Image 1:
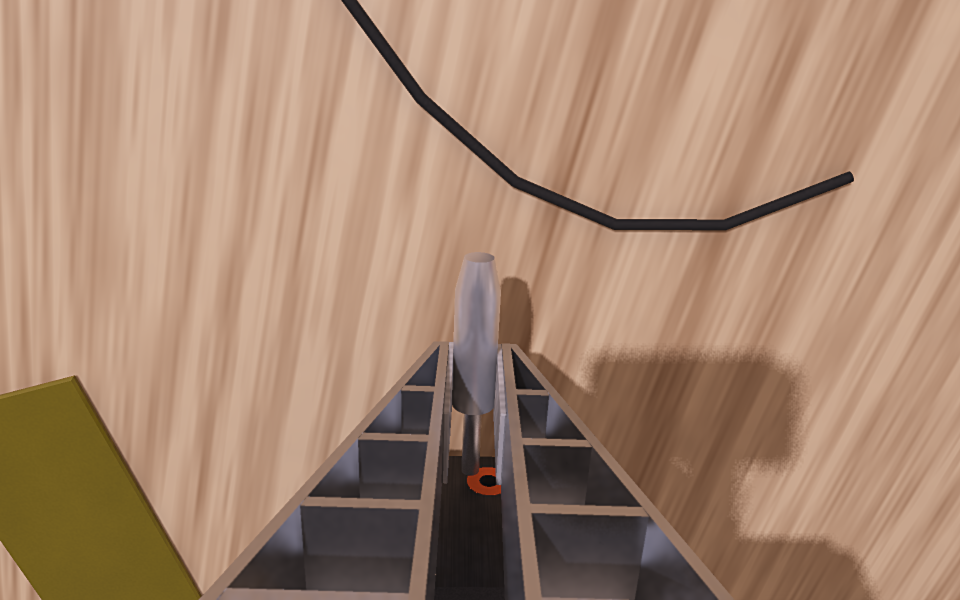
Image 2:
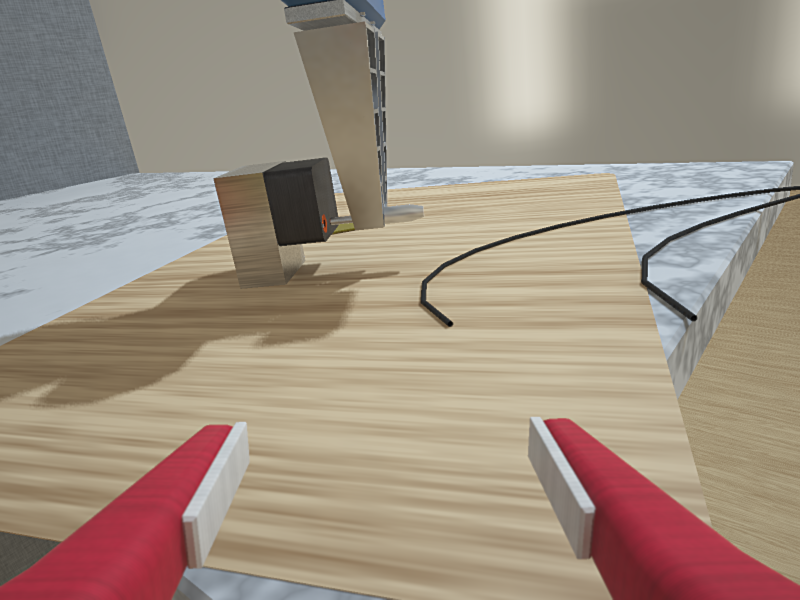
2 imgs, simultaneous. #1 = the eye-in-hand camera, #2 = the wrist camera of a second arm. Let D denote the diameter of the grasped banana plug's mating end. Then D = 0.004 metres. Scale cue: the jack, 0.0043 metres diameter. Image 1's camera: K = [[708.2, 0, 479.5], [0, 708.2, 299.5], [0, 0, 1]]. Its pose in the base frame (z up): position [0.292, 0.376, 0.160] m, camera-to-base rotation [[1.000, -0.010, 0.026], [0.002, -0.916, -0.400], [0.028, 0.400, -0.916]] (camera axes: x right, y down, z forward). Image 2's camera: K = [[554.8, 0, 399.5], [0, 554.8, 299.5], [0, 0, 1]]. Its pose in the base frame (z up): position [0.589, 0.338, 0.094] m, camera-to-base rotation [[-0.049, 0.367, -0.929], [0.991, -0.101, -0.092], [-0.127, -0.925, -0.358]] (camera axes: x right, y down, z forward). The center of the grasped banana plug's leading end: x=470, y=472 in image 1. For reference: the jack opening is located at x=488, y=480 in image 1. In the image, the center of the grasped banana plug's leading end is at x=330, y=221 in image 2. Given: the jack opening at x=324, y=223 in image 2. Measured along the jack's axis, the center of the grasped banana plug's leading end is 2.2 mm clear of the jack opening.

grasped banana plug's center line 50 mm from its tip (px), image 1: x=479, y=263
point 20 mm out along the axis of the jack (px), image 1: x=493, y=405
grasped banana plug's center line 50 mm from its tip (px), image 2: x=421, y=211
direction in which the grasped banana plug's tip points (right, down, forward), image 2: [-0.99, 0.09, 0.13]
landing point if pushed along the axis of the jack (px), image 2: x=326, y=221
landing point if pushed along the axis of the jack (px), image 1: x=469, y=480

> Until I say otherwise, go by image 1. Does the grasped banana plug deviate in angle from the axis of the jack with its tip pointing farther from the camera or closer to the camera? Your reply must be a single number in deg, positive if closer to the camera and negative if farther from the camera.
0

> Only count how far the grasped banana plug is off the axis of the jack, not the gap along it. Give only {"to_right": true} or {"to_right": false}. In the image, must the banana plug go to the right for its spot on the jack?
{"to_right": true}

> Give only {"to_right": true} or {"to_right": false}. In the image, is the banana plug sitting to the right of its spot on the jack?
{"to_right": false}

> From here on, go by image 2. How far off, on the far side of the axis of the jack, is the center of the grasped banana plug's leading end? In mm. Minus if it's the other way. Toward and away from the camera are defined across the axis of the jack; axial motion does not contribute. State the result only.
4.2

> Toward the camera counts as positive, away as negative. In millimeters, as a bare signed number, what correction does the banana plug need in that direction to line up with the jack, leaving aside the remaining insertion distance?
4.2
